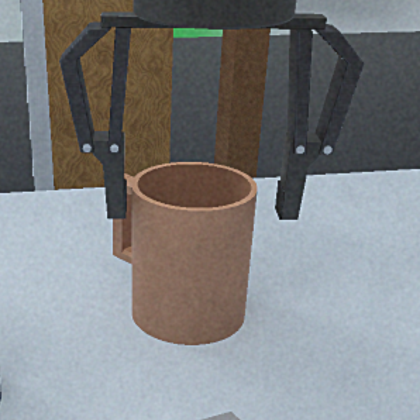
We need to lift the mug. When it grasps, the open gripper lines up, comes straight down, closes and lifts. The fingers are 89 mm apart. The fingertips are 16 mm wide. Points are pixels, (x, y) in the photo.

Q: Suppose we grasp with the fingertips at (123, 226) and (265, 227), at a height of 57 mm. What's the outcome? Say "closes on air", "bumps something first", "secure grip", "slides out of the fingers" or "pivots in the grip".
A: secure grip
